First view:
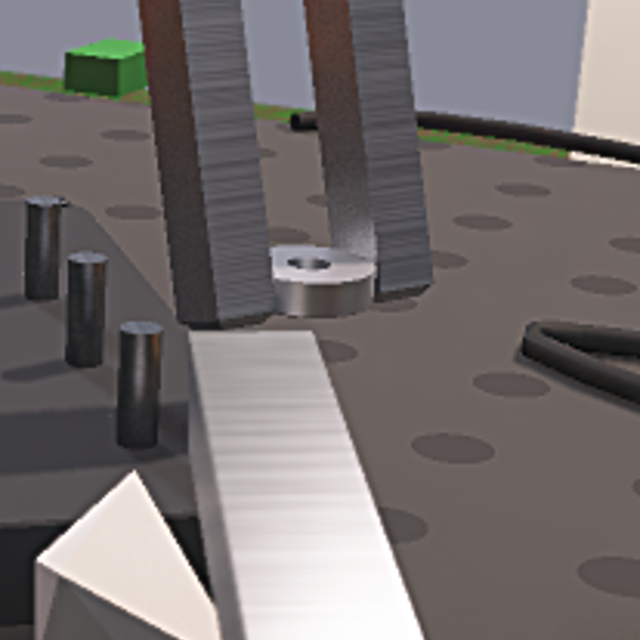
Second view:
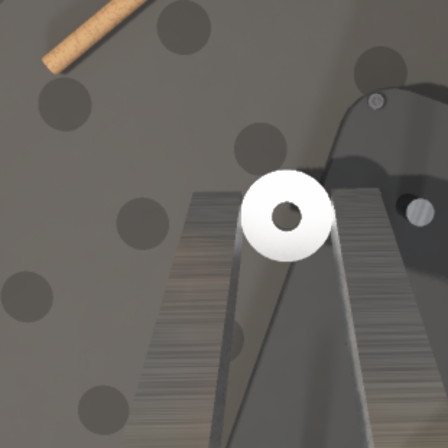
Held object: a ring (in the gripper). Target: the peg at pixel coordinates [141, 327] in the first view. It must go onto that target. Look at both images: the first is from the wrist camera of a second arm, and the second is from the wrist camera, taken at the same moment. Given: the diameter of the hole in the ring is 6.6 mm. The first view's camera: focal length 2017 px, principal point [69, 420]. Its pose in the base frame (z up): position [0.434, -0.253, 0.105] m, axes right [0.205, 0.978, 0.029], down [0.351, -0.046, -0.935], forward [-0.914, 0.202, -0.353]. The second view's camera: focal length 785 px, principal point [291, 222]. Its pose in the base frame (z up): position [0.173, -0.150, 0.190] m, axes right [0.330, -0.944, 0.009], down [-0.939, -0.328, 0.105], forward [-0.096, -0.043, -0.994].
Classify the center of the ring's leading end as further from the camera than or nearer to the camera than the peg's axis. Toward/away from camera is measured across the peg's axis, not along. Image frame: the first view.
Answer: further

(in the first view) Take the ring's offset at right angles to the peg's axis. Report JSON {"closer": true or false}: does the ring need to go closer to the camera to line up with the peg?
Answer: {"closer": true}

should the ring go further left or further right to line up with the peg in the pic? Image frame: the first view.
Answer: further left

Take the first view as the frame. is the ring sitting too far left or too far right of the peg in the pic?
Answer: too far right
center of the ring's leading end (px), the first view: [306, 298]
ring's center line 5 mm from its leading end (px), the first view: [308, 266]
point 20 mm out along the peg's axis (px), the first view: [147, 191]
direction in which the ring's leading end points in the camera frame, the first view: [-0.03, 0.94, 0.35]
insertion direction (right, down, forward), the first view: [-0.03, 0.94, 0.35]
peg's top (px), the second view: [420, 212]
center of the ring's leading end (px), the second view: [286, 214]
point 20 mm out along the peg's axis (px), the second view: [437, 221]
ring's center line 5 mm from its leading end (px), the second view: [286, 216]
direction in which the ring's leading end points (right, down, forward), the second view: [-0.01, -0.10, 0.99]
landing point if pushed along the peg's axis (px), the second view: [286, 213]
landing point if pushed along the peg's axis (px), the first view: [306, 299]

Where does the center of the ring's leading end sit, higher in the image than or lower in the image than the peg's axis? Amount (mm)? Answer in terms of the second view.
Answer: lower, 0.3 mm

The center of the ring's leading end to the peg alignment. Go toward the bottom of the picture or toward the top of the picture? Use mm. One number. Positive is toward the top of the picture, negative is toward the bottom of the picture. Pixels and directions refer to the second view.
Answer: 0.3
